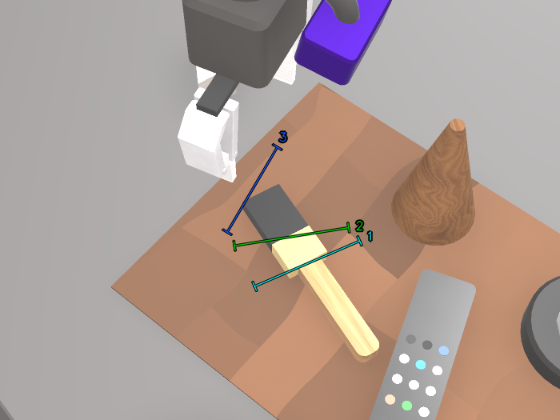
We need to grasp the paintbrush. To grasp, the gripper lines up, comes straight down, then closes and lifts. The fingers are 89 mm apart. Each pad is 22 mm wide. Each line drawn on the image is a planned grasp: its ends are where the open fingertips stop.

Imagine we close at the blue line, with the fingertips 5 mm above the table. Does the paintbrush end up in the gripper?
No.
